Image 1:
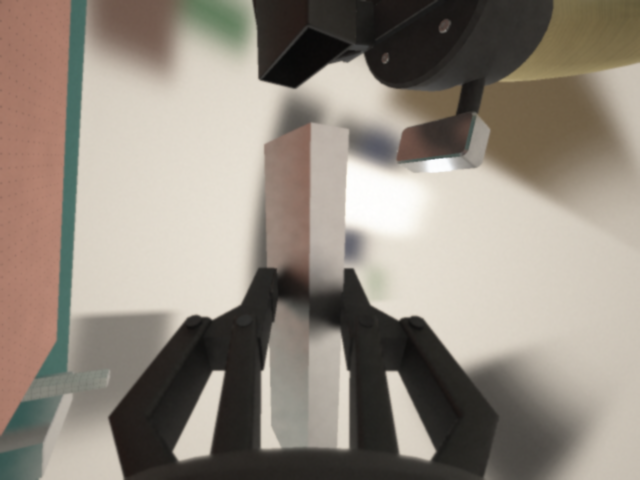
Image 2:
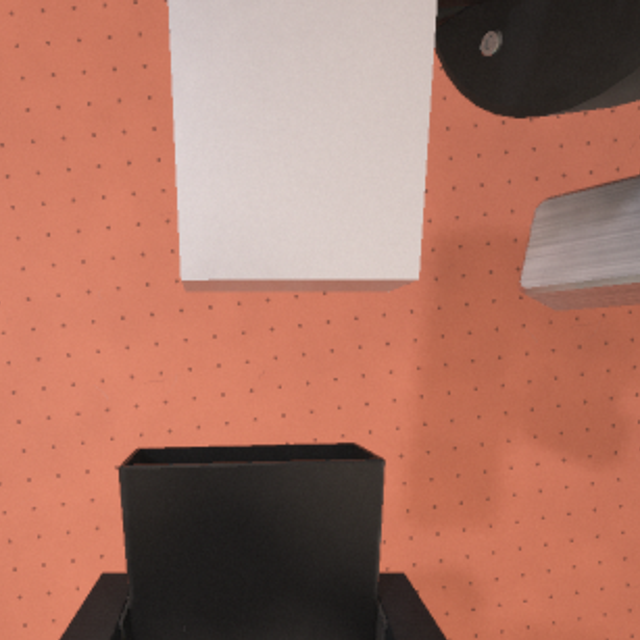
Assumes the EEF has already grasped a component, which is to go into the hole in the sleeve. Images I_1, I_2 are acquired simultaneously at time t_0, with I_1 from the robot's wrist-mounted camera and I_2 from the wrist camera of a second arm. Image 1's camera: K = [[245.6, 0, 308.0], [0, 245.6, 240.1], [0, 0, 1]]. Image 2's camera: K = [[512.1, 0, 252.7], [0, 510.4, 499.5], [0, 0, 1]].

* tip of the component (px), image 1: (300, 137)
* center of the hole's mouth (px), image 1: (300, 64)
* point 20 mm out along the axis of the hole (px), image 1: (300, 119)
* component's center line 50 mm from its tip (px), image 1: (300, 265)
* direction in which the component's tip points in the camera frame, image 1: [0.01, -0.98, -0.19]
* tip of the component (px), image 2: (295, 286)
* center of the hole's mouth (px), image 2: (250, 453)
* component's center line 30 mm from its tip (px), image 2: (296, 87)
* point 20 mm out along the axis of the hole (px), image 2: (248, 338)
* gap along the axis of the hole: 29 mm
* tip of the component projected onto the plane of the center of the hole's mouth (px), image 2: (293, 448)
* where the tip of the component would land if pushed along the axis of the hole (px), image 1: (300, 50)
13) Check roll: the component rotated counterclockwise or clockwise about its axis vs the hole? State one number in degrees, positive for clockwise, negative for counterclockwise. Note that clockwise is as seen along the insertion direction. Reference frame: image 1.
0
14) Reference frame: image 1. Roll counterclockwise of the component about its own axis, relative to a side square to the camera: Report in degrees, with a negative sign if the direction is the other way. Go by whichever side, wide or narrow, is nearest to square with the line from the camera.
-29
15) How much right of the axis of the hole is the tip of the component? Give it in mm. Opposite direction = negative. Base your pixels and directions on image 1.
0
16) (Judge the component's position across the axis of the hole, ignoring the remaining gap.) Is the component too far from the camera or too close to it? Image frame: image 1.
Too close to the camera, by 10 mm.
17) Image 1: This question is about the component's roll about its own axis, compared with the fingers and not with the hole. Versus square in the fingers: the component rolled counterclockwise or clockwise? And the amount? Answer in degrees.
clockwise, 30°
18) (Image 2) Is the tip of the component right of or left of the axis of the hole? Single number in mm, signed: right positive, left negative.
8
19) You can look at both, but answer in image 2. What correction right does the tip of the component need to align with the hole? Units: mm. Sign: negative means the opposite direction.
-8
